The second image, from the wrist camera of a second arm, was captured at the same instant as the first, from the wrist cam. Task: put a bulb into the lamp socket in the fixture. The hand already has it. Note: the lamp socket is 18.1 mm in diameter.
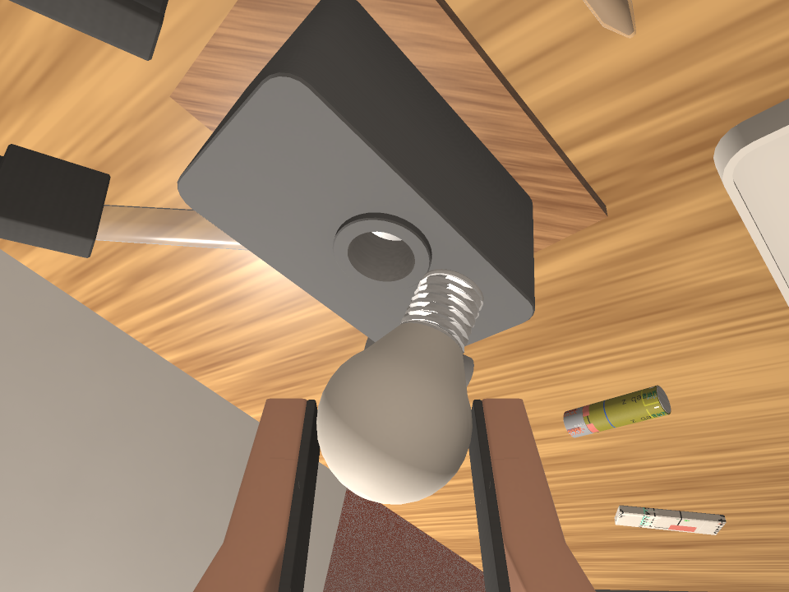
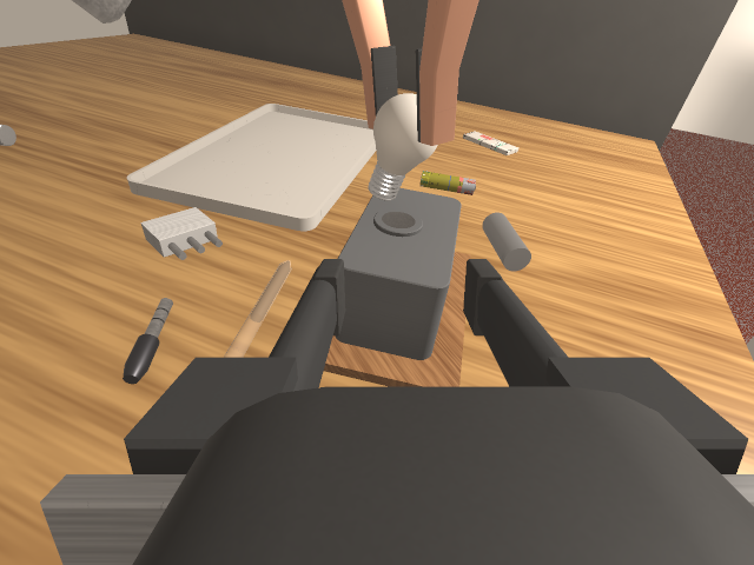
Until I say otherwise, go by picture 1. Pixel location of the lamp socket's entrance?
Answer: (381, 257)

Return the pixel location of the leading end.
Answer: (452, 289)

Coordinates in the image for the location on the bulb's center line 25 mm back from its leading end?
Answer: (415, 373)

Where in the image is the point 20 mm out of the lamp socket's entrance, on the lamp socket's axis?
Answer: (365, 315)

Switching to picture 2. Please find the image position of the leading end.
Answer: (381, 191)

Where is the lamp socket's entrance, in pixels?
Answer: (398, 219)

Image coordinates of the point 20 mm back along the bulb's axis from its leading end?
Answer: (394, 160)

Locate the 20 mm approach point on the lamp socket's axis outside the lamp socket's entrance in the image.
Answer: (403, 184)

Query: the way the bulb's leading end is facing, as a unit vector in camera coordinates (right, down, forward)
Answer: [-0.34, 0.65, 0.68]

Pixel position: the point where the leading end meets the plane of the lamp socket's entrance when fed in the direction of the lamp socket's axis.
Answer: (380, 203)

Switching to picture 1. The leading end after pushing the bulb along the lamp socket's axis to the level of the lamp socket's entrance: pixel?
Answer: (455, 270)

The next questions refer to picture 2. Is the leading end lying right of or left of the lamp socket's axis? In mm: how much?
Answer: left, 11 mm

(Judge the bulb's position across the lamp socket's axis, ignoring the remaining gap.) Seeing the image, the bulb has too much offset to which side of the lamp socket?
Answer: The left

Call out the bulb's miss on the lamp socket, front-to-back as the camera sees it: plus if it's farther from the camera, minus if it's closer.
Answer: +16 mm

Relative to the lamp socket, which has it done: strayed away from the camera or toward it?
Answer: away

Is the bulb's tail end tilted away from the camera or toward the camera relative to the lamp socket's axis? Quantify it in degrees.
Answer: toward, 7°

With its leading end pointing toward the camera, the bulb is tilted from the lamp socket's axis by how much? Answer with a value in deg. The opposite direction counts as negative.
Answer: -7

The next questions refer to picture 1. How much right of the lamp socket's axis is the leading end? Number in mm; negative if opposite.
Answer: +20

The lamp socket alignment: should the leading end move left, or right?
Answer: left

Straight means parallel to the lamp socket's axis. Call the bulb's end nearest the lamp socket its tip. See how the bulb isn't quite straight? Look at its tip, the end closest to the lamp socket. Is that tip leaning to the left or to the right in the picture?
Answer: Right

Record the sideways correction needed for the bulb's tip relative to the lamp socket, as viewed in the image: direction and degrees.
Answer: Left, 13°
